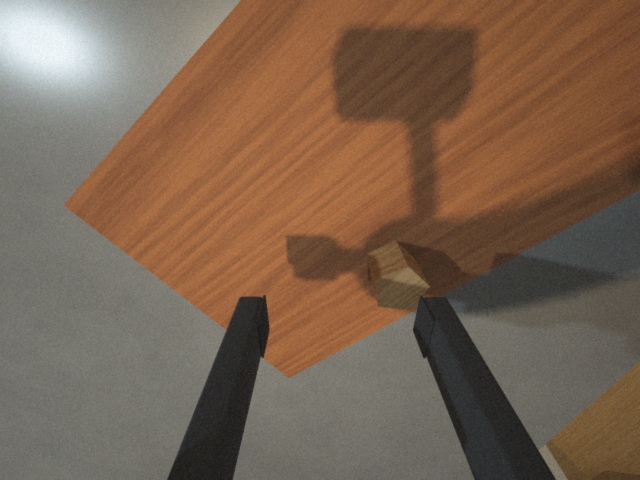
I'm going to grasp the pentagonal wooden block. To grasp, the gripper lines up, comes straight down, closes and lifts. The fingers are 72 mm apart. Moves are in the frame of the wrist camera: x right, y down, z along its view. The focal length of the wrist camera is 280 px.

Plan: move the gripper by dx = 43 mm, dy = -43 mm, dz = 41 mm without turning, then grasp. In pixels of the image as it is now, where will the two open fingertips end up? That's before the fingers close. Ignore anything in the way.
(347, 227) and (461, 227)

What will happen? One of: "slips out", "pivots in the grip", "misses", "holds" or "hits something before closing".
misses

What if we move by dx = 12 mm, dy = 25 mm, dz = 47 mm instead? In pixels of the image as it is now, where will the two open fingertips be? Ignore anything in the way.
(299, 332) and (410, 333)

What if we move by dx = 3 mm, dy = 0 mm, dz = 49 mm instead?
(286, 293) and (395, 293)

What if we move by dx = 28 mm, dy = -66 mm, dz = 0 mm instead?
(325, 177) and (473, 177)

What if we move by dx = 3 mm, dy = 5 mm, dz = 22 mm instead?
(280, 312) and (407, 312)

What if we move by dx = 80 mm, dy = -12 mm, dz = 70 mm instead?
(394, 271) and (492, 272)

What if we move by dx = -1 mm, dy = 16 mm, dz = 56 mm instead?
(280, 314) and (385, 314)

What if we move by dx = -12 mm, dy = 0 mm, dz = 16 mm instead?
(251, 305) and (383, 305)
